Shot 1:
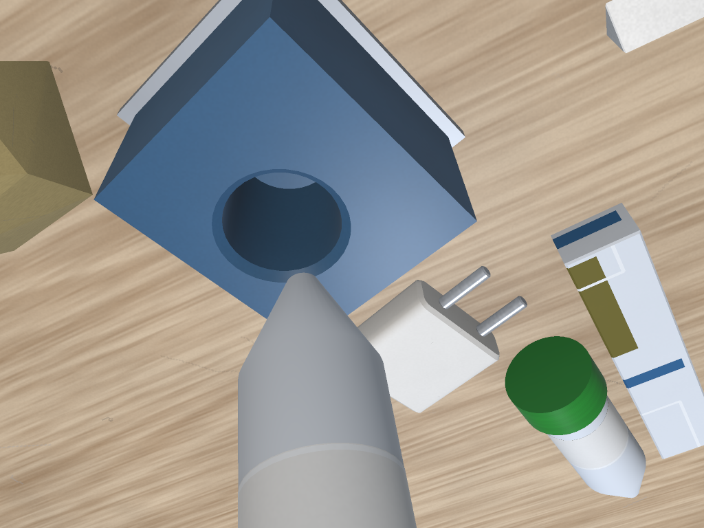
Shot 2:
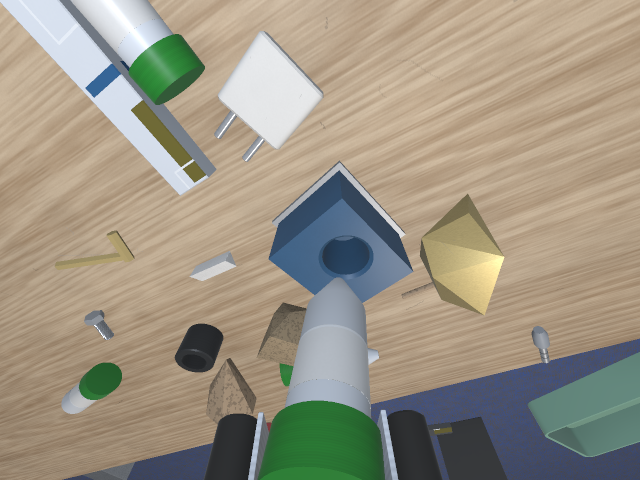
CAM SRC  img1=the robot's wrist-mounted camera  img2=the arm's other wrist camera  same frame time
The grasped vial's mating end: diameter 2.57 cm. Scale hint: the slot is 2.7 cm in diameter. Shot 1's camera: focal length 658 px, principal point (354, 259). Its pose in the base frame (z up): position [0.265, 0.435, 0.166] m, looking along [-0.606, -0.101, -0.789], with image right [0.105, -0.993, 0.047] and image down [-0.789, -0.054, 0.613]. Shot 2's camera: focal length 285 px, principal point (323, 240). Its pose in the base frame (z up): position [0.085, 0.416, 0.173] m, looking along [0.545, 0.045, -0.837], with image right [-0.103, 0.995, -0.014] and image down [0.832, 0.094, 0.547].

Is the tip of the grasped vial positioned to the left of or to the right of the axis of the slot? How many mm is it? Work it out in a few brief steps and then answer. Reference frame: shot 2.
Tip at (338, 282), slot at (346, 258)
Gap along the axis ≈ 19.8 mm
Pushed straight in, it lands at (337, 259)
Its miss has a component of 8.7 px to the left
Scale that way ≈ 1.78 px/mm
Offset = 8.7 / 1.78 = 4.9 mm
Answer: 4.9 mm left

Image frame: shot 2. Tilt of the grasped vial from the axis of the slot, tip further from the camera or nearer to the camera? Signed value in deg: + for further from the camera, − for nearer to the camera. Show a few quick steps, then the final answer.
If it were straight, the grasped vial would be seen about 42° from end-on
It's seen about 35° from end-on
Its back end leans 42 - 35 = 7° nearer to the camera, so its tip points further from the camera
Answer: 7

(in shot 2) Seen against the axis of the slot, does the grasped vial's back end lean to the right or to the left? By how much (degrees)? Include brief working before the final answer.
Tip at (338, 282)
50 mm back along its center line: (331, 365)
If it were straight, that would be at (342, 376)
The difference has a component of 10.3 px to the left
At about 2.82 px/mm, that's 10.3 / 2.82 = 3.7 mm
Its back end leans asin(3.7 / 50) = 4° that way, so its tip points to the right
Answer: 4° left

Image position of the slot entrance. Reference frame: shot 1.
(282, 229)

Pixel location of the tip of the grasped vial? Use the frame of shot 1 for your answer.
(302, 284)

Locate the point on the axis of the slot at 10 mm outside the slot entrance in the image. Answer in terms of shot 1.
(280, 256)

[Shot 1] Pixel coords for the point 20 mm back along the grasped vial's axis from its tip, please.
(310, 364)

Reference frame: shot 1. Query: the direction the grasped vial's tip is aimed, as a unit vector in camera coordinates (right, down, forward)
[-0.13, -0.69, 0.71]

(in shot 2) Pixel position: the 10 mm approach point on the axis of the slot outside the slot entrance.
(347, 269)

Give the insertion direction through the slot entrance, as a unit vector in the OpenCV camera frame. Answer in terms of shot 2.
[0.01, -0.55, 0.84]

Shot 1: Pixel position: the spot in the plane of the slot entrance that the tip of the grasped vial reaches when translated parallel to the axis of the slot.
(303, 227)

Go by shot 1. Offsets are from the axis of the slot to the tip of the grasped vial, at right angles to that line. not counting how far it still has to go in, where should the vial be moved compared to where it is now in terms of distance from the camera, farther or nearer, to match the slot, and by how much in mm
farther, 0.9 mm

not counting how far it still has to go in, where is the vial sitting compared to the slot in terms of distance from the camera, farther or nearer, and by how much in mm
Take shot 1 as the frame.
nearer, 0.9 mm
